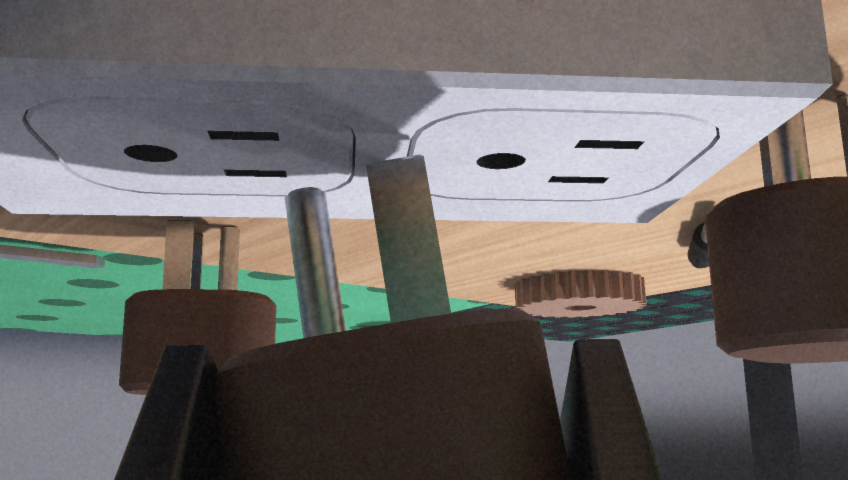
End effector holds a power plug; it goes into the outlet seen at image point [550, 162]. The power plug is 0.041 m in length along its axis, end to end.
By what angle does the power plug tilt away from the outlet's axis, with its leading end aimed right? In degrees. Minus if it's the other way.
-9
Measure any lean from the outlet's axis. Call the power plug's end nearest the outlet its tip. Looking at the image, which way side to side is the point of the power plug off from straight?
Left
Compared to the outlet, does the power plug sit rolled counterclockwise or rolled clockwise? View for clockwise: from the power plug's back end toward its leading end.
counterclockwise
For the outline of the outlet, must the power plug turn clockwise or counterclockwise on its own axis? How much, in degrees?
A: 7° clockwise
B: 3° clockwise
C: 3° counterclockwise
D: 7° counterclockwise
A
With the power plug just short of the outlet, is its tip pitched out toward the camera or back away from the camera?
Out toward the camera
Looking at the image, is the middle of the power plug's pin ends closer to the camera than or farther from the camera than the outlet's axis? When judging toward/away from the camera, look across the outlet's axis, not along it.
closer
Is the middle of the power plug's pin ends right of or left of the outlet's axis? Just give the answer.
left
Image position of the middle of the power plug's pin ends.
(354, 183)
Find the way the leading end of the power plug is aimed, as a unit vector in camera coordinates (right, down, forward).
[-0.16, -0.96, 0.21]
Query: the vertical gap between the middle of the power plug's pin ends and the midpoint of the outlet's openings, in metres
0.0027
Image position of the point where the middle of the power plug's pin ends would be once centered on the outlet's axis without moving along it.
(551, 184)
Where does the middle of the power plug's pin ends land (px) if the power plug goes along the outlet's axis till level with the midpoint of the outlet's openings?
(355, 161)
